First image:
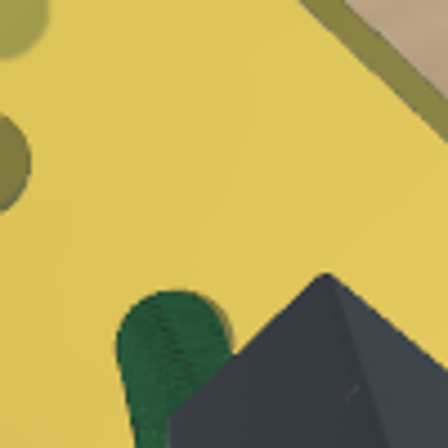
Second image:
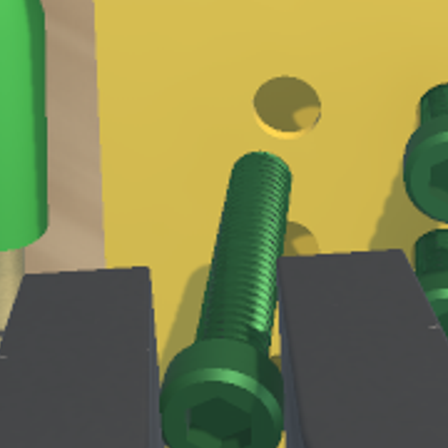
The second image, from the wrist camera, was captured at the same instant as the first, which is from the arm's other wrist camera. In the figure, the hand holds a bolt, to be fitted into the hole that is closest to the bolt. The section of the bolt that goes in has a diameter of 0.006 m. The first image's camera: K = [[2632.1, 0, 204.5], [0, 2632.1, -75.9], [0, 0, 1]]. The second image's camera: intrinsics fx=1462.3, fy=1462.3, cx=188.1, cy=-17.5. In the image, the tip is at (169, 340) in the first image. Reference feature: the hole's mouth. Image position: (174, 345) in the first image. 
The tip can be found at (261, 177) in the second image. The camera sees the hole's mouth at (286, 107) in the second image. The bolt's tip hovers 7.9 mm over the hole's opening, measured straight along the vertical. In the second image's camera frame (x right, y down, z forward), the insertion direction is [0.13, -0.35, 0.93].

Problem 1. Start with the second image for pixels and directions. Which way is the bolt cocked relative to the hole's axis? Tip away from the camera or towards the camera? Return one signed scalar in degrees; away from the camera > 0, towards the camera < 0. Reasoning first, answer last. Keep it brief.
Tip at (261, 177)
30 mm back along its center line: (227, 376)
If it were straight, that would be at (227, 365)
The difference has a component of 10.8 px away from the camera
At about 11.13 px/mm, that's 10.8 / 11.13 = 1.0 mm
Its tail end leans asin(1.0 / 30) = 2° that way, so its tip points towards the camera
=> -2

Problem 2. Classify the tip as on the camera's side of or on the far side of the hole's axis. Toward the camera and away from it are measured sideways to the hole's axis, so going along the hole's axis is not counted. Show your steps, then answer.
The second image: tip at (261, 177), hole at (286, 107)
The first image: tip at (169, 340), hole at (174, 345)
Let g be the gap along the axis, d the offset away from the second image's camera, and s the offset to the right in the second image
s ≈ -1.3 mm
In the second image it looks 6.8 mm out along the axis: 0.43 g + 0.9 d + 0.01 s = 6.8
In the first image it looks -0.3 mm out along the axis: 0.42 g - 0.85 d + 0.32 s = -0.3
Solving: g = 7.9 mm, d = 3.8 mm
=> far side

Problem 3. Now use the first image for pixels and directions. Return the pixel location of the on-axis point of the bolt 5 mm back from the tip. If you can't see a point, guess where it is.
(179, 378)

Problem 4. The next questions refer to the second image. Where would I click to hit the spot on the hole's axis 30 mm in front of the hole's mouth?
(260, 269)

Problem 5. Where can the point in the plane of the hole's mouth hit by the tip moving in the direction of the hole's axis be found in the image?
(268, 139)

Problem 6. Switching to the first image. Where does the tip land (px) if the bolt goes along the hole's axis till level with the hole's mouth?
(152, 283)

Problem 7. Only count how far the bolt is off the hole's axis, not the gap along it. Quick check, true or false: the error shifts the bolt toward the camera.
True

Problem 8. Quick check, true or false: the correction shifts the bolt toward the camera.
False

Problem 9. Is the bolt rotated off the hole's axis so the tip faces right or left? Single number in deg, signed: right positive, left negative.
1
